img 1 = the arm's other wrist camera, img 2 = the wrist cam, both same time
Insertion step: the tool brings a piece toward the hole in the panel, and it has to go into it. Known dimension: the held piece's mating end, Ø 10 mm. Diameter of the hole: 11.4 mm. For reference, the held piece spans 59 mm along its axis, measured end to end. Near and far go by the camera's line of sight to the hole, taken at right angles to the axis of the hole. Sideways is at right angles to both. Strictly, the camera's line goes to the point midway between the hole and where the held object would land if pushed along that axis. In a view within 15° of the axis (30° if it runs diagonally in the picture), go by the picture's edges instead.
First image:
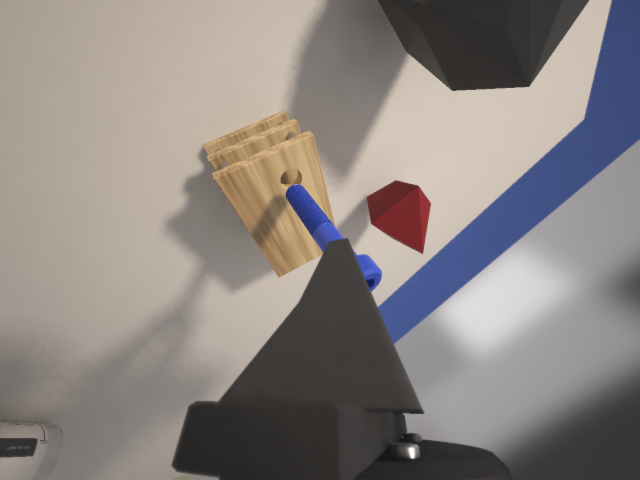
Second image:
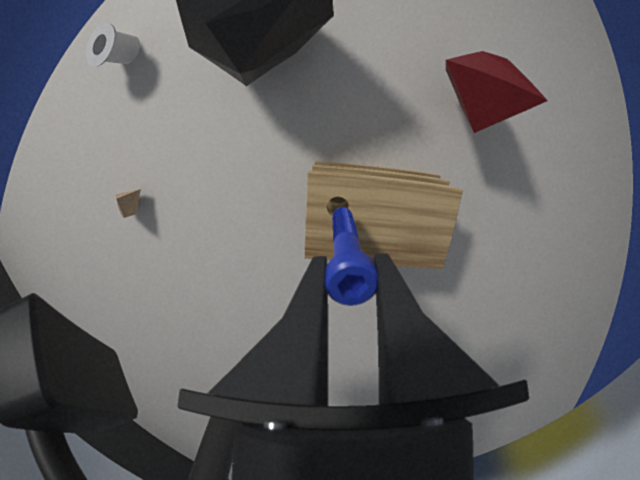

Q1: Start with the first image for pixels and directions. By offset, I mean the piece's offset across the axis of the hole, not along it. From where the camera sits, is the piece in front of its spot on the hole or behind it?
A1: behind
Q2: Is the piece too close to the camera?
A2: No.
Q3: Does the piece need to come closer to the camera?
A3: Yes.
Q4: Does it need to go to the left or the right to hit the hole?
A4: right
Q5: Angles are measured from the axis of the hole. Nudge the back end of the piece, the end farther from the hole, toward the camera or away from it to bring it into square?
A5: Toward the camera
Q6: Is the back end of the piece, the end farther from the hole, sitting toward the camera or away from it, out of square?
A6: Away from it
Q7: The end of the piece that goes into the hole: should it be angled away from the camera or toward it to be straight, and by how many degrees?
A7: Away from the camera, 3°
